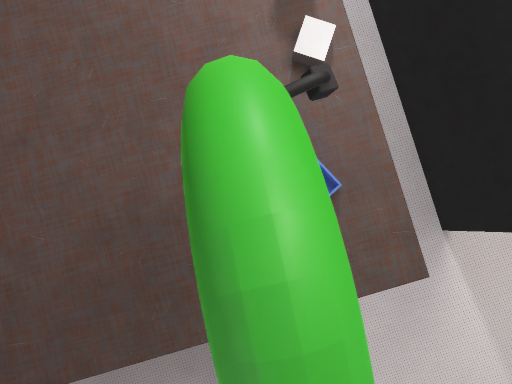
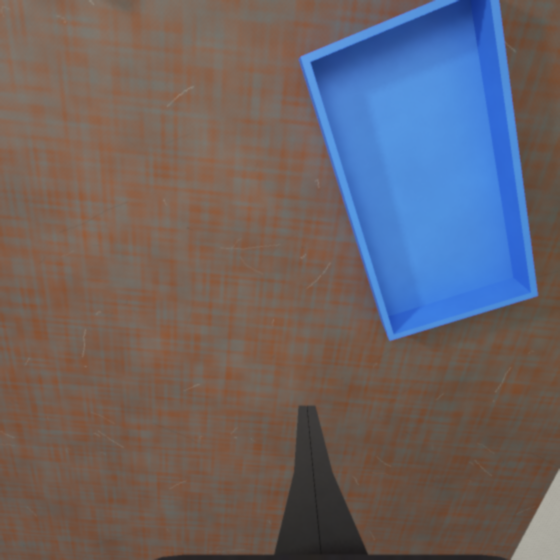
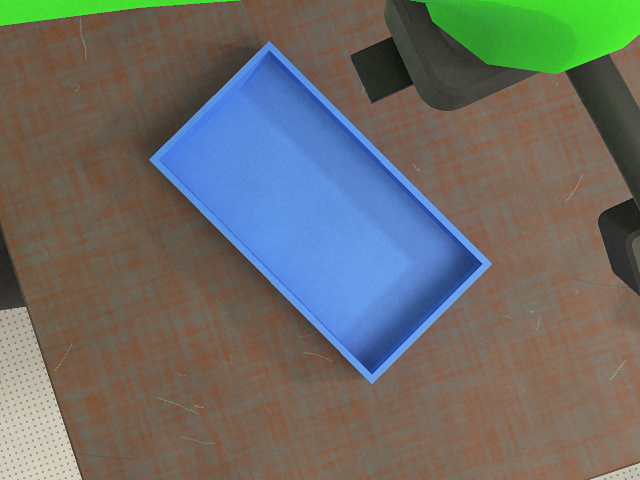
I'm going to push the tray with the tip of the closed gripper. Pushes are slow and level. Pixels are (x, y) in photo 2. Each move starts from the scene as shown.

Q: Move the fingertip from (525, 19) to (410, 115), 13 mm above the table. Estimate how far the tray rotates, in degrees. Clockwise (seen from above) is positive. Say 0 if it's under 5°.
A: -24

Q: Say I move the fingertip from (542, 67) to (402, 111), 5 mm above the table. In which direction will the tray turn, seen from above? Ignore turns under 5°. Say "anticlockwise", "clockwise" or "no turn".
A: anticlockwise

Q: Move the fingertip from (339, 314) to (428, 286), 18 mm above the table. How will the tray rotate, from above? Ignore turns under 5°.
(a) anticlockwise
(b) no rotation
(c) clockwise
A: a
